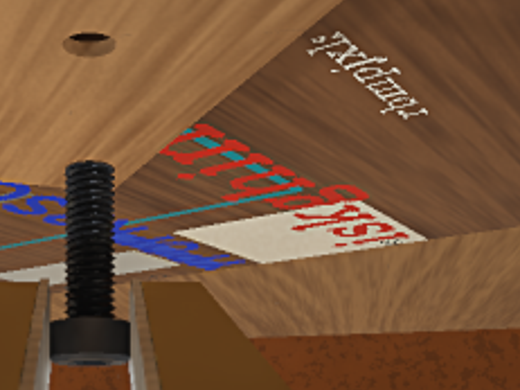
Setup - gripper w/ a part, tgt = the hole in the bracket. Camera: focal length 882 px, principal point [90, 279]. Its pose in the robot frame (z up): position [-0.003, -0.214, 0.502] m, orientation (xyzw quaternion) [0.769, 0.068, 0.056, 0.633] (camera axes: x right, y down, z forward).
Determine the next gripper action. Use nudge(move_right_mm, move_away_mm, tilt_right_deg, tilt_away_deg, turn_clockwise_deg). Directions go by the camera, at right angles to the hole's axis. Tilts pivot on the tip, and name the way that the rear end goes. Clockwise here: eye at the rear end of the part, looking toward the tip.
nudge(0.0, 0.0, 0, 0, 0)
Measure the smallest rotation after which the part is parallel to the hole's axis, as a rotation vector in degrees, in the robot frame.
[0, 0, 0]
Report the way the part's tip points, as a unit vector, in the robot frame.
[0.00, 0.00, -1.00]
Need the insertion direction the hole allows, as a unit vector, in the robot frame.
[0.00, 0.00, -1.00]
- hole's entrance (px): [89, 45]
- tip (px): [89, 168]
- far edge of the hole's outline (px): [89, 57]
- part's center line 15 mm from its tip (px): [89, 294]
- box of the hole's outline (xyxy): [62, 32, 116, 57]
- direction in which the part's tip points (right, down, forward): [0.00, -0.98, 0.19]
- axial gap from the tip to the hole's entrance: 15.4 mm
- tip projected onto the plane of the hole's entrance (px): [89, 45]
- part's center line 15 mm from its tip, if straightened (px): [89, 294]
